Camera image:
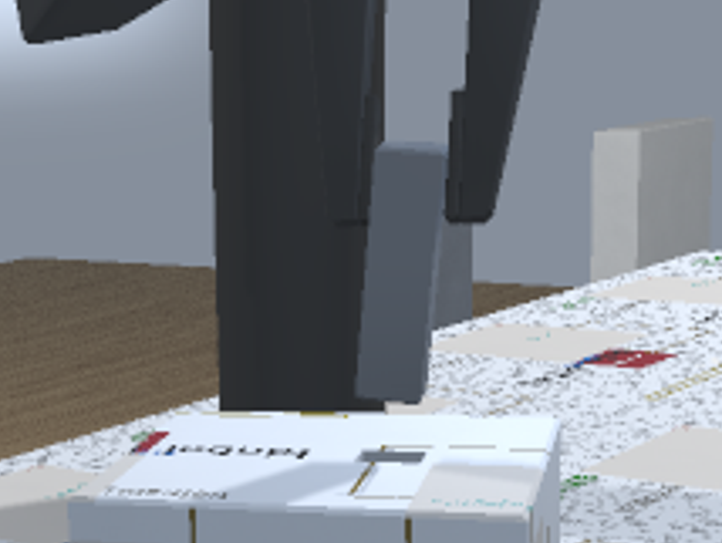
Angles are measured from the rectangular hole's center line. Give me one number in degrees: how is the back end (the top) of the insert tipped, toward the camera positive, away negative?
+7°

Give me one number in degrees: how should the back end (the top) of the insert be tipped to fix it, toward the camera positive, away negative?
-7°

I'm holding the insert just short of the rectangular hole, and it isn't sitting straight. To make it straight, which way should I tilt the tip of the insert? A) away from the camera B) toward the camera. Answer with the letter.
B

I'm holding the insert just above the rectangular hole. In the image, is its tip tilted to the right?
No
